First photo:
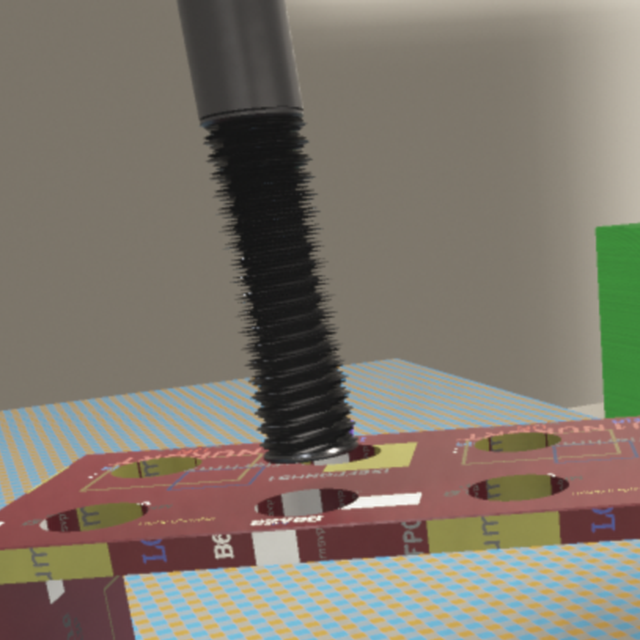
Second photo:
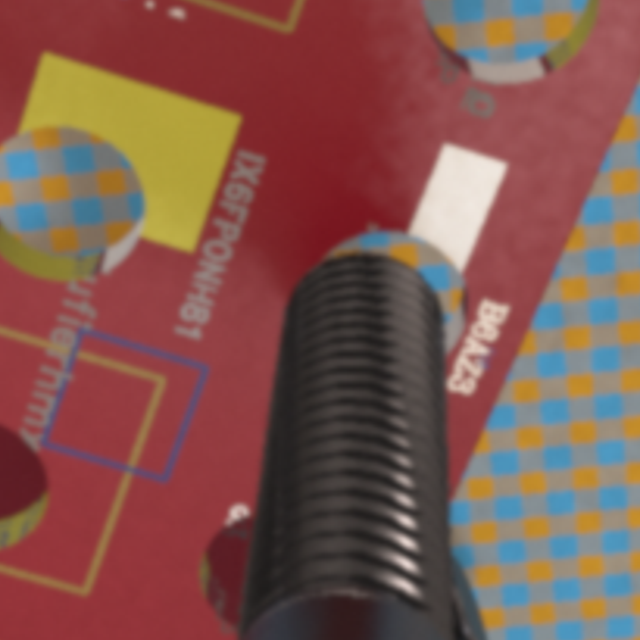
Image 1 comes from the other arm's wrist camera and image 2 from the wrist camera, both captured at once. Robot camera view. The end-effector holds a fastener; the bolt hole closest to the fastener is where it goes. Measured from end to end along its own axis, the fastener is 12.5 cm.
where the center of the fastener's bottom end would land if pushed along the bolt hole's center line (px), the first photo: [317, 496]
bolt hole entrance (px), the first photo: [307, 502]
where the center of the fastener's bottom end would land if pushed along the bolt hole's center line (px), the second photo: [361, 287]
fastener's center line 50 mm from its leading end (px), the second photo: [349, 577]
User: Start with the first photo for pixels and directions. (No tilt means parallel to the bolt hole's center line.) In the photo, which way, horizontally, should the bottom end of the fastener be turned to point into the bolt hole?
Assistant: Left
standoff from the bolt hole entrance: 9 mm
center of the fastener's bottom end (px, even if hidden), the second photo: [363, 319]
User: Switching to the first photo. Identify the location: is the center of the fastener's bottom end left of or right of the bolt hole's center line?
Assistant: right
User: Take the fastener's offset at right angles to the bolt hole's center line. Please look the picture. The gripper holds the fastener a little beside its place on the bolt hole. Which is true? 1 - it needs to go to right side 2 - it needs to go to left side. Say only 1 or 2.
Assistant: 2
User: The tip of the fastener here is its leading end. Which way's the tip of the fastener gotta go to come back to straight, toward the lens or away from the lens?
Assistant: Away
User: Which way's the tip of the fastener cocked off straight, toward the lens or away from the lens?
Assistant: Toward
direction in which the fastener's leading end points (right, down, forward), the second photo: [0.05, -0.40, 0.92]
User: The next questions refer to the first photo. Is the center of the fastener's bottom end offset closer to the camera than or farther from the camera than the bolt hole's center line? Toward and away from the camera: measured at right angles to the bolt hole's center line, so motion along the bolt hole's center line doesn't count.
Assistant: farther
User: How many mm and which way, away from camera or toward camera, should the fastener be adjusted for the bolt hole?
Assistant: 4 mm toward the camera.
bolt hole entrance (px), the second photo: [386, 306]
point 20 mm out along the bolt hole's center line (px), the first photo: [293, 404]
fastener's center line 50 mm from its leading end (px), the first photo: [266, 197]
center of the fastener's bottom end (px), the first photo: [311, 454]
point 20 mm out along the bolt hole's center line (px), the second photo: [394, 384]
